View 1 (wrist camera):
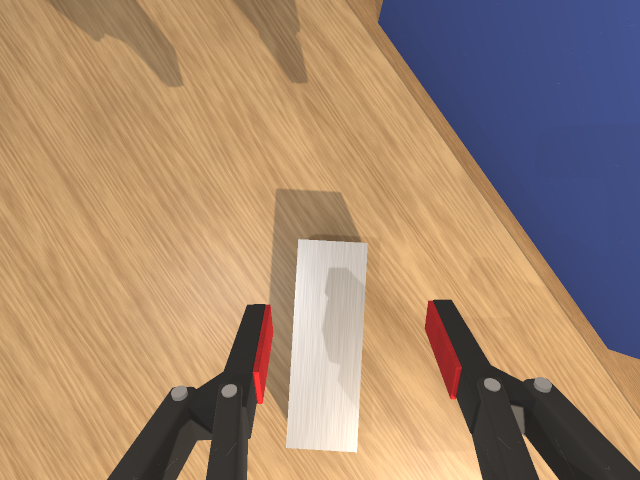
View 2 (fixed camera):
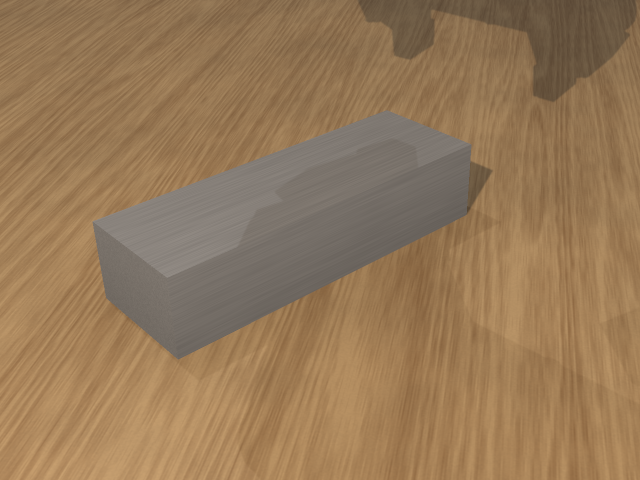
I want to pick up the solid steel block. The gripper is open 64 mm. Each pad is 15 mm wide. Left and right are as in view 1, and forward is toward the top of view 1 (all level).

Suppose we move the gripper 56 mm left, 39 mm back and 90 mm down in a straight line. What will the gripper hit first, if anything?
The solid steel block
